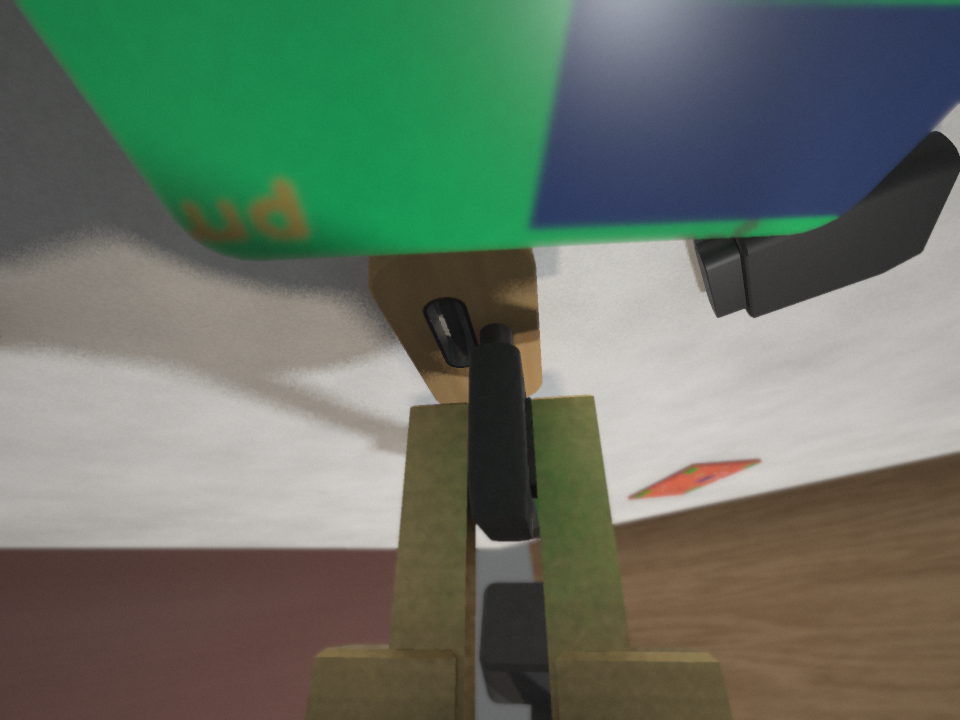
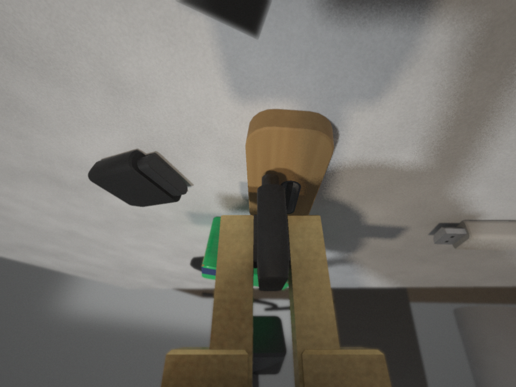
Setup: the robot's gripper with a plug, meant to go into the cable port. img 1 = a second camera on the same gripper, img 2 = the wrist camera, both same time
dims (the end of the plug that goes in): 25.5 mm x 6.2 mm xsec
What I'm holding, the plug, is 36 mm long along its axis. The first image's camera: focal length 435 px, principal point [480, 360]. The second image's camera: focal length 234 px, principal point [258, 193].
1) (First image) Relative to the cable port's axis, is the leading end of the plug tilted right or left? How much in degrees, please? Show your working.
Leading end at [500, 356]
30 mm back along its center line: [504, 497]
If it were straight, that would be at [523, 497]
The difference has a component of 18.6 px left
At about 5.47 px/mm, that's 18.6 / 5.47 = 3.4 mm
Its rear end leans asin(3.4 / 30) = 7° that way, so its leading end points right
Final answer: Right, 7 degrees
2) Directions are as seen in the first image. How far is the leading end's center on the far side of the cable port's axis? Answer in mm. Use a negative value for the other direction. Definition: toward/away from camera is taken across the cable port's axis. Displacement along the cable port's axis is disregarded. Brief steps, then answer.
The first image: leading end at [500, 356], cable port at [455, 337]
The second image: leading end at [269, 191], cable port at [287, 199]
Let g be the gap along the axis, d the offset away from the first image's camera, and s the offset to the right in the first image
s ≈ 9.0 mm
In the first image it looks 5.1 mm out along the axis: 0.85 g + 0.53 d - 0.03 s = 5.1
In the second image it looks -2.8 mm out along the axis: 0.85 g - 0.52 d - 0.09 s = -2.8
Solving: g = 1.9 mm, d = 7.0 mm
Final answer: 7.0
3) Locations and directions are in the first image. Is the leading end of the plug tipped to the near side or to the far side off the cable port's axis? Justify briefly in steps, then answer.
If it were straight, the plug would be seen about 61° from end-on
It's seen about 59° from end-on
Its rear end leans 61 - 59 = 2° to the near side, so its leading end points to the far side
Final answer: Far side
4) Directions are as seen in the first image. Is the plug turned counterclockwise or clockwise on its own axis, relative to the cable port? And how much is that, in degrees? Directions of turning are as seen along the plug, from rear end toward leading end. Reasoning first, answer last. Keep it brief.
Across its leading end, its midline runs from [486, 357] to [515, 355]
Matched to the cable port, that would run from [486, 357] to [515, 355]
So it's rolled about 0°
Final answer: 0 degrees
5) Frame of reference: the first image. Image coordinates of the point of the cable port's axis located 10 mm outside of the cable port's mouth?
[459, 380]
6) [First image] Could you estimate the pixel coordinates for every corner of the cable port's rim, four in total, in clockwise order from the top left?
[423, 304], [459, 297], [480, 362], [452, 367]
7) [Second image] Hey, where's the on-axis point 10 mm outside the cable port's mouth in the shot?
[286, 220]
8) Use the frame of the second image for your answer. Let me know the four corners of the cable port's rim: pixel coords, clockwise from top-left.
[283, 181], [300, 183], [292, 213], [278, 212]
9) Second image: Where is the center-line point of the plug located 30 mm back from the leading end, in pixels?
[271, 267]
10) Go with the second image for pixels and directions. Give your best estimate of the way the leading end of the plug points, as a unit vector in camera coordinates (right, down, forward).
[0.00, -0.86, 0.51]
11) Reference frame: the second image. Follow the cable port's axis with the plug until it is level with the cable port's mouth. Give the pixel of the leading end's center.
[269, 187]
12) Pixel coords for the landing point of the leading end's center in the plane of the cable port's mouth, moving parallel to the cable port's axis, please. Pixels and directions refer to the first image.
[499, 348]
